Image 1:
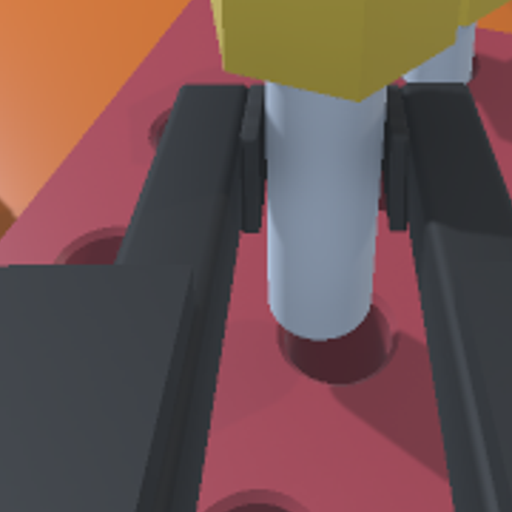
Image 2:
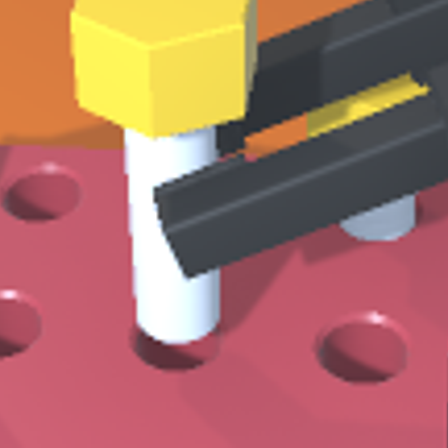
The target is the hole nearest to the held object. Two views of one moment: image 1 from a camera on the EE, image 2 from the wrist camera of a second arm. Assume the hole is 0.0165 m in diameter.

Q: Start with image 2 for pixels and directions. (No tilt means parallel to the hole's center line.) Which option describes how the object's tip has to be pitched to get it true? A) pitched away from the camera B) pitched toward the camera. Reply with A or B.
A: A
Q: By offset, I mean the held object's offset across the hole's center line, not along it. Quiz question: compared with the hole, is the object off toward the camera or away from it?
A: Toward it
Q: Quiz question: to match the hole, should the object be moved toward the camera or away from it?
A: Away from it
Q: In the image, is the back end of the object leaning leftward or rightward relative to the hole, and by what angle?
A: Rightward, 2°
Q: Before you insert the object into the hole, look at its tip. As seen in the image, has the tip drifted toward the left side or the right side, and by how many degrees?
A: The left side, 2 degrees
